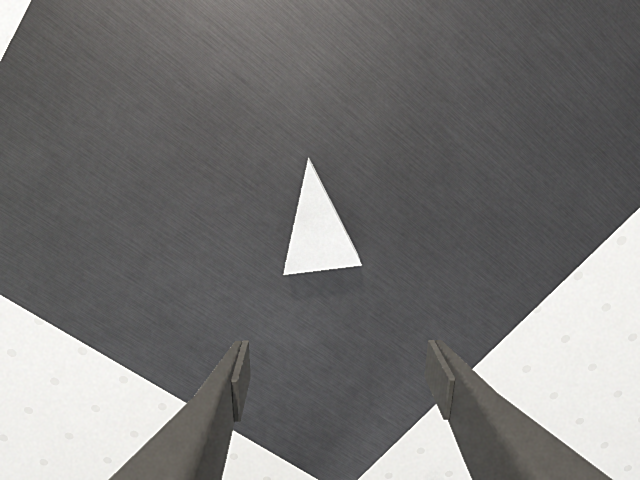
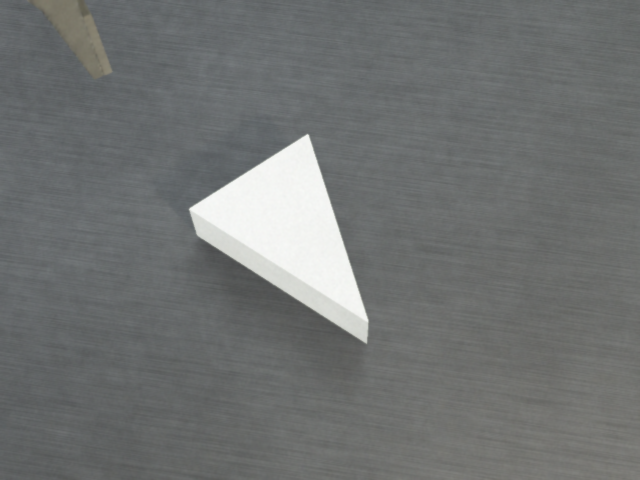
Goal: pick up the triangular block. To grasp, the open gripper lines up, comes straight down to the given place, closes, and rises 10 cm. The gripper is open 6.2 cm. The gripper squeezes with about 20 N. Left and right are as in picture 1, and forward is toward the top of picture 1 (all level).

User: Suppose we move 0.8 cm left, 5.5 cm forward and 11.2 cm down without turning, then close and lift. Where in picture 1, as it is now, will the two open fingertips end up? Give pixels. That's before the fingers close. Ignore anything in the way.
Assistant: [259, 163] and [365, 164]

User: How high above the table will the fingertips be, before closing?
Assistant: 1.0 cm

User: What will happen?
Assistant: It's held firmly, and lifts cleanly.
